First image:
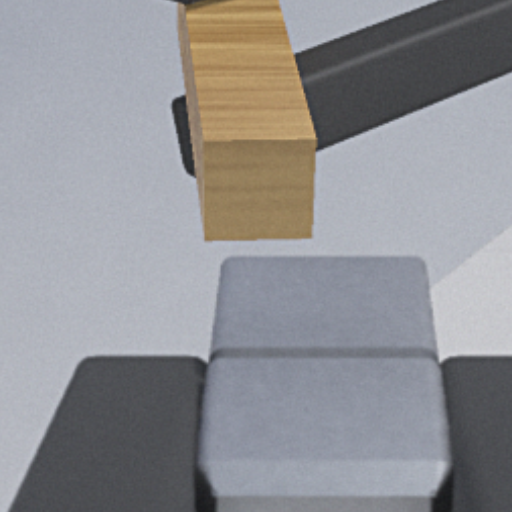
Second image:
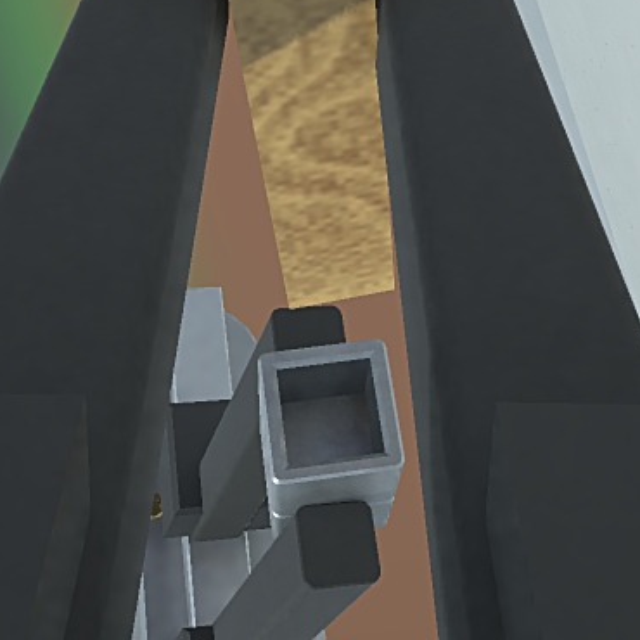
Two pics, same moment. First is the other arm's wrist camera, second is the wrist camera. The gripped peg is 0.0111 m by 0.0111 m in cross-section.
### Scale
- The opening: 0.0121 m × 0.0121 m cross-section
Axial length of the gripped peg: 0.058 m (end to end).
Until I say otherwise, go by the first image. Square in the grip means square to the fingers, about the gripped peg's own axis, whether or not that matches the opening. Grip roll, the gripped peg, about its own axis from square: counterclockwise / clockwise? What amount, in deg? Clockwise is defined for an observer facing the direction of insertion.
10.1 degrees counterclockwise
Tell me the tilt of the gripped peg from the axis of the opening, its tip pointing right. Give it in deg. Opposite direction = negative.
7.1
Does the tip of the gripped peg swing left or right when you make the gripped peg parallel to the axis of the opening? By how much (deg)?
7.1 degrees left
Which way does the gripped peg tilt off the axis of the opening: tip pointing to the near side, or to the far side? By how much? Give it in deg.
4.4 degrees to the far side
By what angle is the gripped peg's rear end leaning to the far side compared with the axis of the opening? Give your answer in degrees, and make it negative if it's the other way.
-4.4
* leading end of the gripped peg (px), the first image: (259, 190)
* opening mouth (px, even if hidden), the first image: (323, 346)
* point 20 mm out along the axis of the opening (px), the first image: (323, 246)
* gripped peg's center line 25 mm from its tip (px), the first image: (239, 90)
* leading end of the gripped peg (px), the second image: (333, 252)
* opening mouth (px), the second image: (330, 408)
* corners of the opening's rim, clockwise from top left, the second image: (276, 367), (370, 355), (385, 450), (287, 464)
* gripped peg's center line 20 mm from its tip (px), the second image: (319, 149)
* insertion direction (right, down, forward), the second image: [-0.03, 0.54, 0.84]
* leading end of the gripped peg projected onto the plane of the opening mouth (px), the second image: (324, 358)
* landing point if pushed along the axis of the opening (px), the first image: (245, 347)
